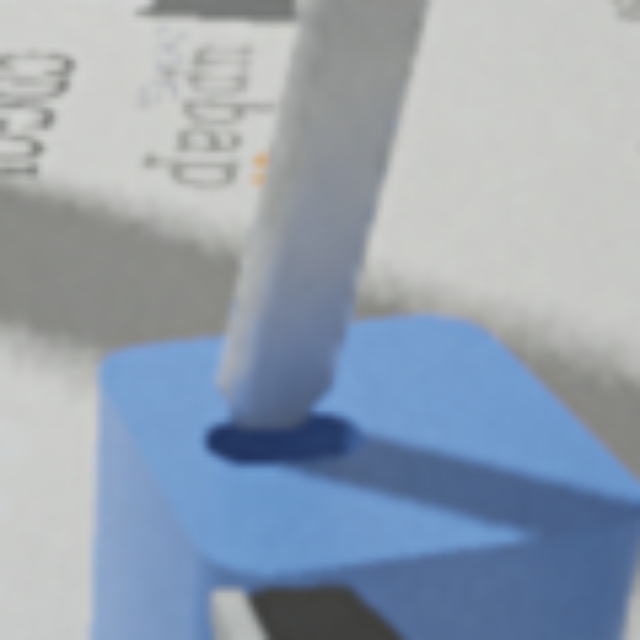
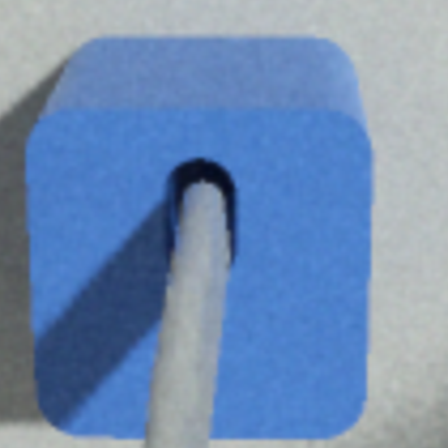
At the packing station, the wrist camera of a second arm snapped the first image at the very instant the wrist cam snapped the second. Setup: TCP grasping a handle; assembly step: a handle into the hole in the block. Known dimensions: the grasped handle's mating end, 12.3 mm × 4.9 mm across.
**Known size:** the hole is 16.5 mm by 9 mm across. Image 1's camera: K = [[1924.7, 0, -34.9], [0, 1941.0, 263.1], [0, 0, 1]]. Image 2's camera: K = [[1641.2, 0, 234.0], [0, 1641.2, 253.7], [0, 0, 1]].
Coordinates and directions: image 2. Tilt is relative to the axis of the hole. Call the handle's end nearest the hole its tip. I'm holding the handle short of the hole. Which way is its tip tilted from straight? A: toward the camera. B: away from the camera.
A
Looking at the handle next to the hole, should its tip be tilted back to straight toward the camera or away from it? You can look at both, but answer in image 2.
Its tip should be tilted back away from the camera.
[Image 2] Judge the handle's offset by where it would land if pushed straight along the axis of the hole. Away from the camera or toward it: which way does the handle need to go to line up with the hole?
away
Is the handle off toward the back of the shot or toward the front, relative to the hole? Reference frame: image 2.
Toward the front
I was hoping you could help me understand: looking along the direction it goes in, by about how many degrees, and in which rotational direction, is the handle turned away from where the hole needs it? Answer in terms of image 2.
6° counterclockwise
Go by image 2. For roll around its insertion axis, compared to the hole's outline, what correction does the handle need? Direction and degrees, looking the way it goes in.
Clockwise 6°
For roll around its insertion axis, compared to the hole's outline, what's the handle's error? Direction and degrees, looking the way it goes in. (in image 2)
Counterclockwise 6°
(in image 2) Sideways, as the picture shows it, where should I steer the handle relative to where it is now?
Further left
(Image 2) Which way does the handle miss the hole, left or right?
right
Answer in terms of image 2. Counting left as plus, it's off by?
-1 mm
